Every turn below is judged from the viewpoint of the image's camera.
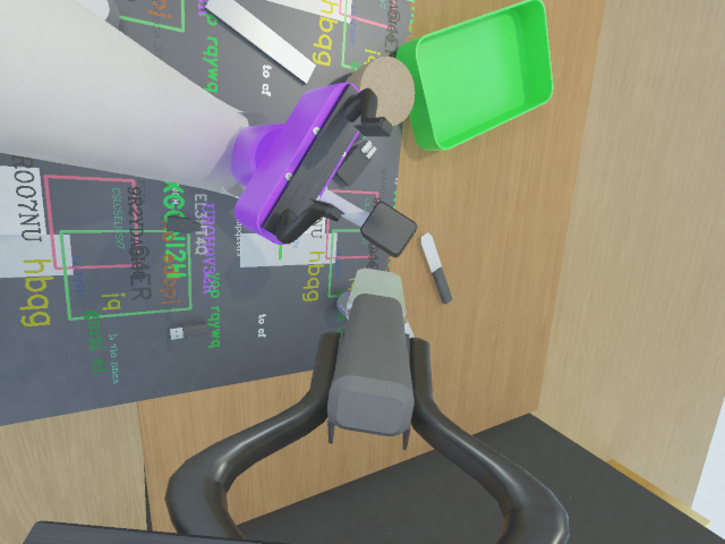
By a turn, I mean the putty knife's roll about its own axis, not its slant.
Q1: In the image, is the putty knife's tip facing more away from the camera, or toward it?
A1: Away

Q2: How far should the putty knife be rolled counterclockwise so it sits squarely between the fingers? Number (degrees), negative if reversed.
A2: 5

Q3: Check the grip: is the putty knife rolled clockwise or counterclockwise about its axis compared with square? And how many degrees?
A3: 5° clockwise
